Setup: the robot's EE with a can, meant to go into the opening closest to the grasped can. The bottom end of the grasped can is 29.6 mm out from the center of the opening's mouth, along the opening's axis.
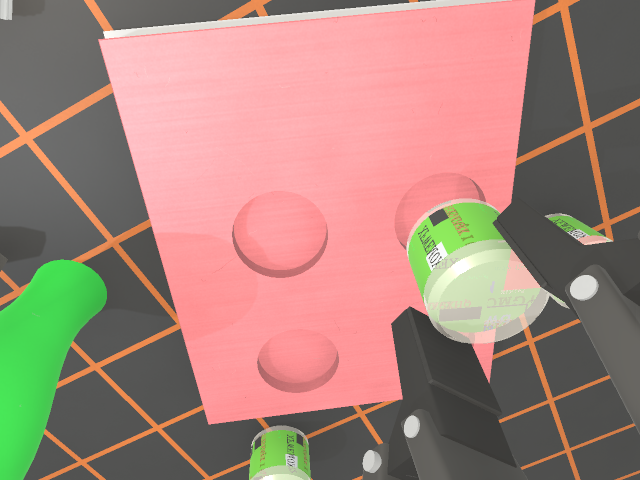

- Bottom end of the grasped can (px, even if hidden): (454, 240)
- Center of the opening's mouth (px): (440, 218)
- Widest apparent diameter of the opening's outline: 97 px
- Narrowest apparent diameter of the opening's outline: 81 px
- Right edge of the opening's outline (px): (486, 216)
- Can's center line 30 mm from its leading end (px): (487, 299)
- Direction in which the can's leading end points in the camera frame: [-0.02, -0.52, 0.85]
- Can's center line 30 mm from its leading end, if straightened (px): (497, 288)
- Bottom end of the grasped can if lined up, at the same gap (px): (471, 251)
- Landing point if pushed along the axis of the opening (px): (426, 207)
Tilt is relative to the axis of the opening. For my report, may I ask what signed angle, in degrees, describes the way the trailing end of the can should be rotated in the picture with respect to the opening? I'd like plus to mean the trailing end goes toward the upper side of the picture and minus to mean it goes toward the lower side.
+6°
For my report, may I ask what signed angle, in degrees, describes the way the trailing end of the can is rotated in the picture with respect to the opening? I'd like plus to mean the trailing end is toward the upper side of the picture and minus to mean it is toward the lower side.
-6°
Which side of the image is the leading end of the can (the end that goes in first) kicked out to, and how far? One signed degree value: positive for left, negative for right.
-4°
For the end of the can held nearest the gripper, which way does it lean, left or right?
left
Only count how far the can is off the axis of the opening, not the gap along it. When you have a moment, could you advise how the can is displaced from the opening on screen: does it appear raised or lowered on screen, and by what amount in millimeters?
Raised, 4.6 mm
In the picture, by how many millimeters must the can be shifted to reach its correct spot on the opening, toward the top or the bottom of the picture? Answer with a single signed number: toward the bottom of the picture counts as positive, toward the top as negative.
+4.6 mm
